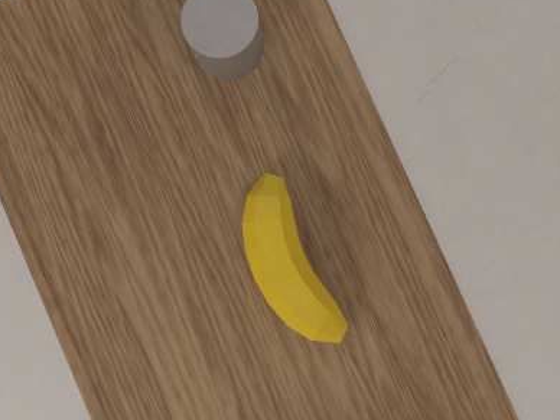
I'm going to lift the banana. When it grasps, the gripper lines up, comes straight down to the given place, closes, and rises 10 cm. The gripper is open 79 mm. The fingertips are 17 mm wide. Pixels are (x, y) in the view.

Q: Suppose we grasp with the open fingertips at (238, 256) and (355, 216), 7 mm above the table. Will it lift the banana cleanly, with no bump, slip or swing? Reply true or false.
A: true
